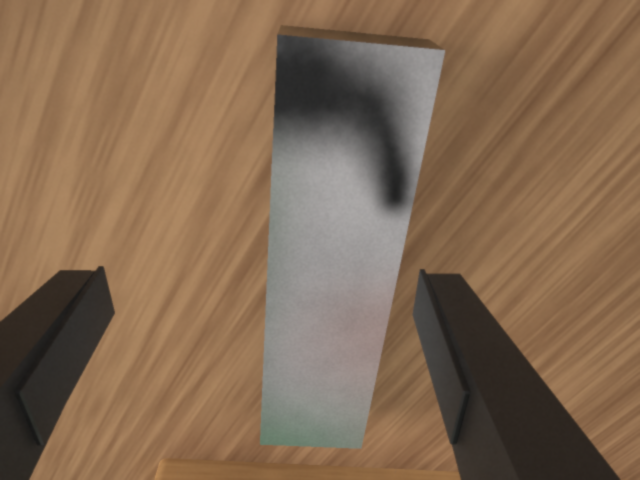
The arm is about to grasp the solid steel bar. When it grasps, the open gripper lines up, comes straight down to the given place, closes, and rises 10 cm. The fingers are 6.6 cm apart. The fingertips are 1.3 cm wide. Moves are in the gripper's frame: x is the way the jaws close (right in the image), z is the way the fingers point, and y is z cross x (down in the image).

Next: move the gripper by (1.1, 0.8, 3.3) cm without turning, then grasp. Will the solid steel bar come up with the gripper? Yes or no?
Yes
